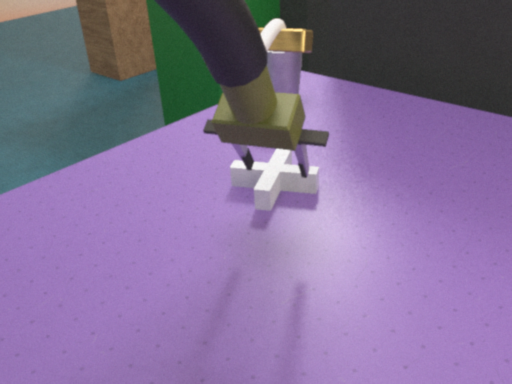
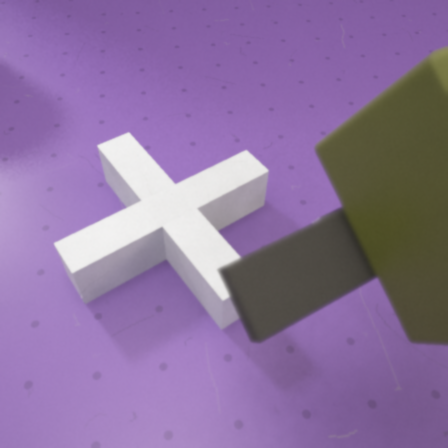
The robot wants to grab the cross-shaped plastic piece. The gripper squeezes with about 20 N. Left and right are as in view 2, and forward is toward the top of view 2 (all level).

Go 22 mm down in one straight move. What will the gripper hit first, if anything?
Nothing
